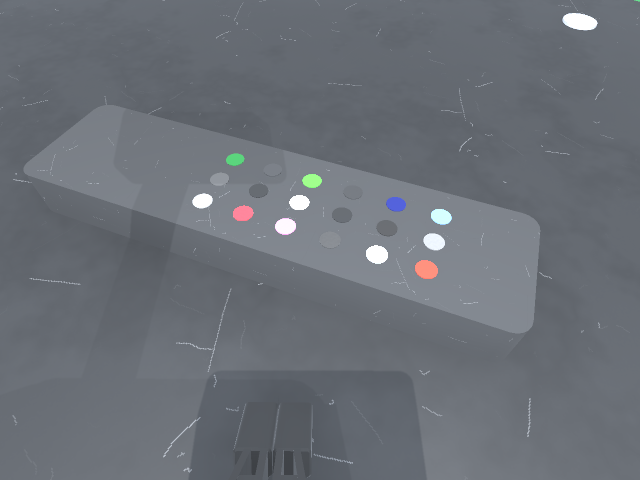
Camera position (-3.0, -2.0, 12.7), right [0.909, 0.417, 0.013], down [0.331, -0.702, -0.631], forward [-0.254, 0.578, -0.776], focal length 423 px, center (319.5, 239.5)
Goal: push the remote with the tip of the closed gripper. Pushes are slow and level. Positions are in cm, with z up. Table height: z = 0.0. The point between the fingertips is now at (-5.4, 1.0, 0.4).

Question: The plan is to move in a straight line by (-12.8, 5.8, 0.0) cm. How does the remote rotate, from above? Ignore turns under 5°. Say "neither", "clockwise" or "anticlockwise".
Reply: clockwise
